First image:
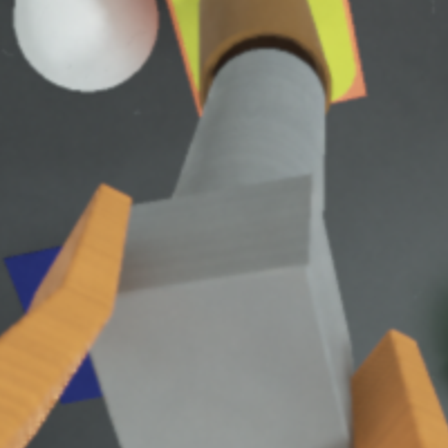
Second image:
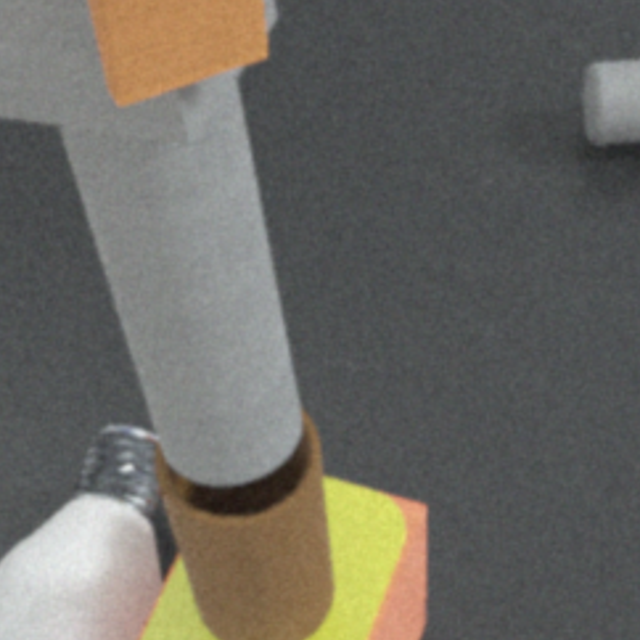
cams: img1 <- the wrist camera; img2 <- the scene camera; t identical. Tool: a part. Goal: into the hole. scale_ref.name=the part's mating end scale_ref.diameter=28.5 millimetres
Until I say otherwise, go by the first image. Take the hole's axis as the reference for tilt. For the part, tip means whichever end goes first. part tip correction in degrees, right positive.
-6

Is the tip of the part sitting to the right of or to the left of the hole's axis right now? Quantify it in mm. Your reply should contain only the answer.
0.1 mm left

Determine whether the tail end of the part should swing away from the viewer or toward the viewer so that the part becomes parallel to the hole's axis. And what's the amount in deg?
6° away

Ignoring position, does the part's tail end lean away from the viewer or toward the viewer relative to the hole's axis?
toward
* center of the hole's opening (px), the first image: x=265, y=90
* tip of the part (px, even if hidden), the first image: x=266, y=103
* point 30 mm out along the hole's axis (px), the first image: x=273, y=144
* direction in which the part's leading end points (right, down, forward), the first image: [0.12, -0.39, 0.91]
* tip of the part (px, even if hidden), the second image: x=232, y=434
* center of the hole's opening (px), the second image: x=237, y=453
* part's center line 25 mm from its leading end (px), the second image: x=210, y=347
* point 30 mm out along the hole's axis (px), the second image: x=219, y=367
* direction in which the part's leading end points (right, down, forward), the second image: [0.10, 0.65, 0.75]
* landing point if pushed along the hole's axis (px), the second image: x=236, y=453
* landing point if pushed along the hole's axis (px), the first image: x=265, y=91
